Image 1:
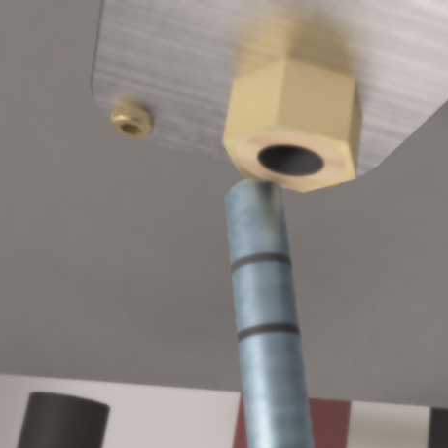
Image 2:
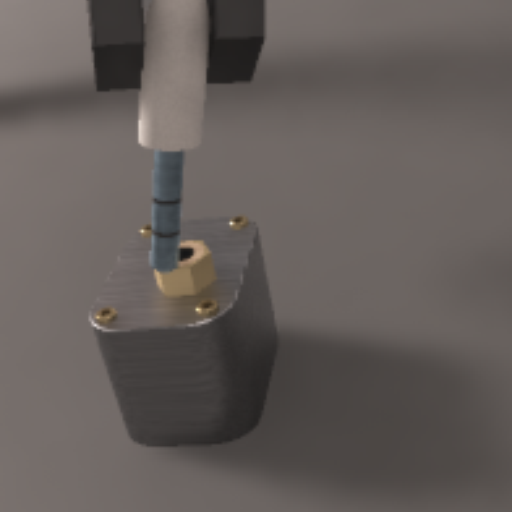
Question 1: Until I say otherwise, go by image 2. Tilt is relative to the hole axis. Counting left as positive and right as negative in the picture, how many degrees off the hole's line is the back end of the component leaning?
-14.0°
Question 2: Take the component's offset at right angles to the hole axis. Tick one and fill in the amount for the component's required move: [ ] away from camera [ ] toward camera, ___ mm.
Away from camera, 5.8 mm
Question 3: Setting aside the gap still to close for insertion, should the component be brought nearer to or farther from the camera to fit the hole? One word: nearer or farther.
farther
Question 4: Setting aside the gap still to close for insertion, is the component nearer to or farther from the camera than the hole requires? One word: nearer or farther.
nearer
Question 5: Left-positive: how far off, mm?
4.2 mm
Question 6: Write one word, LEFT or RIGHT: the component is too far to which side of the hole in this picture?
LEFT
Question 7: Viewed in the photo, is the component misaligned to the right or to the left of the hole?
Left
